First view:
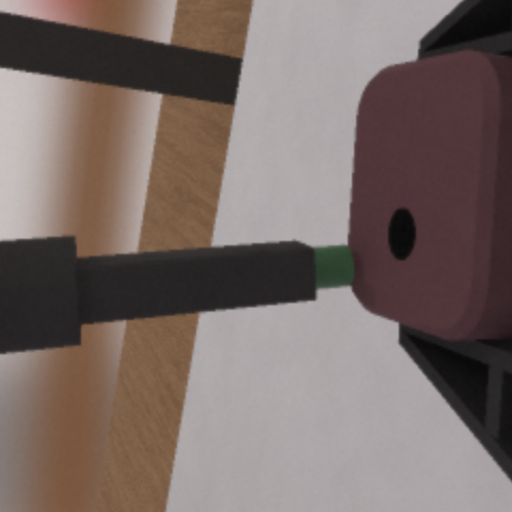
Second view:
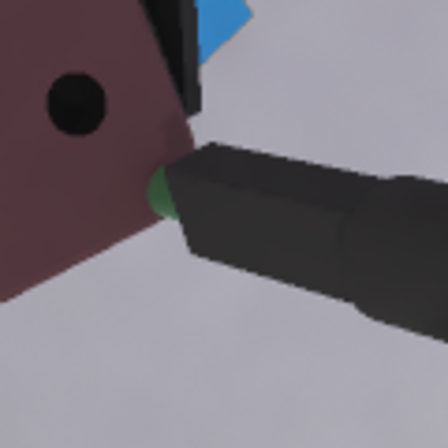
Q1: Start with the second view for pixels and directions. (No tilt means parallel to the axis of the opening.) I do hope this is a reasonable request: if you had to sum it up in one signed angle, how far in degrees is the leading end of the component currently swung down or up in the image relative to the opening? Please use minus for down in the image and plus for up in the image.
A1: +5°
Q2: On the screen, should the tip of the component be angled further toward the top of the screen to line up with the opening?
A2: No
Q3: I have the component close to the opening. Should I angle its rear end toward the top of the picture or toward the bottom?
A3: Top
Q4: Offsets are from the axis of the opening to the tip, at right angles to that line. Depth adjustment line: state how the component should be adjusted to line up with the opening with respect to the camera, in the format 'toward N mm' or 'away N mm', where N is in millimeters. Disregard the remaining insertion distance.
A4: toward 8.0 mm
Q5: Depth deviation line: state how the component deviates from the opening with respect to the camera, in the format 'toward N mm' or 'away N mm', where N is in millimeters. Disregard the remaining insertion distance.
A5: away 8.0 mm
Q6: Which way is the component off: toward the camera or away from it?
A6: Away from the camera, 8.0 mm.
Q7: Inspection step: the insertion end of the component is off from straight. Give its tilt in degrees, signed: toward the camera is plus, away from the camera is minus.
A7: 11°
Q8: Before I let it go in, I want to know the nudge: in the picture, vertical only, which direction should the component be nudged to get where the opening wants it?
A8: Up
